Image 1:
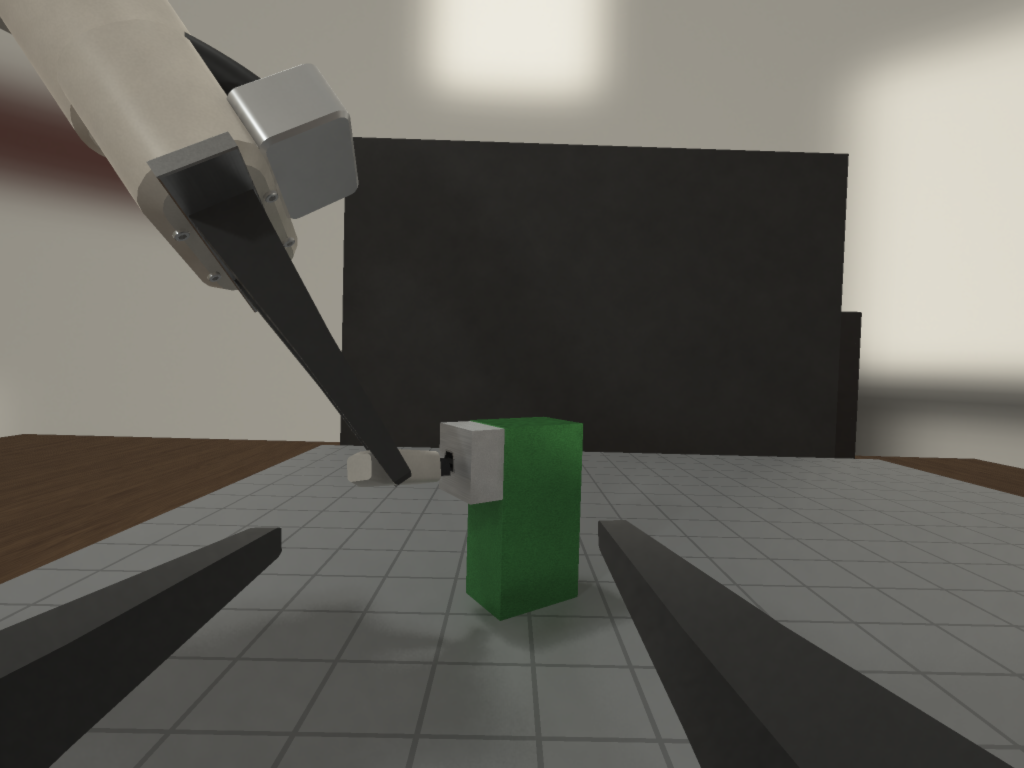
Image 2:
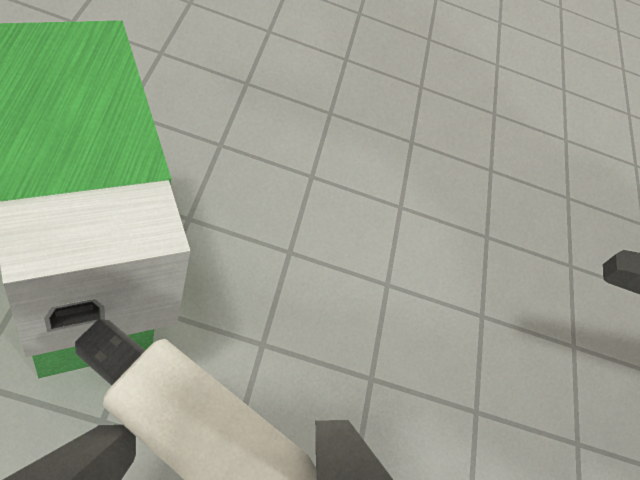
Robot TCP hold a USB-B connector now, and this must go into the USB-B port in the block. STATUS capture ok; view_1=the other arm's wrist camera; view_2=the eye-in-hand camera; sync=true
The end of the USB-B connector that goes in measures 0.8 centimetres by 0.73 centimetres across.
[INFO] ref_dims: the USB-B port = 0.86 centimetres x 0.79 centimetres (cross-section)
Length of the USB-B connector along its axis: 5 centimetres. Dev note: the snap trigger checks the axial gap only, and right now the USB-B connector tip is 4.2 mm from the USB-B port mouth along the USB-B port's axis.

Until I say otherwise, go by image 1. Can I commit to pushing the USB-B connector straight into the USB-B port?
Not yet. Swing the USB-B connector's rear end 3 deg toward the bottom of the picture and 32 deg to the far side, pivoting on its leading end. Turn it 16 deg clockwise, as seen from its rear end. Shift the USB-B connector 2.5 mm toward the top of the picture and 1.7 mm to the far side. Then push it straight in.
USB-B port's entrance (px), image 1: [449, 461]
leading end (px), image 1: [442, 467]
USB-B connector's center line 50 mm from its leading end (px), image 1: [359, 467]
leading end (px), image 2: [93, 337]
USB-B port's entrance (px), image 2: [75, 314]
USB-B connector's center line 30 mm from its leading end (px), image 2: [215, 441]
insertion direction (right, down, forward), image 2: [-0.35, -0.83, 0.44]
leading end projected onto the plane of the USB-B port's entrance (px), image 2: [88, 316]
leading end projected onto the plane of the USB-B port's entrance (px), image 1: [451, 466]
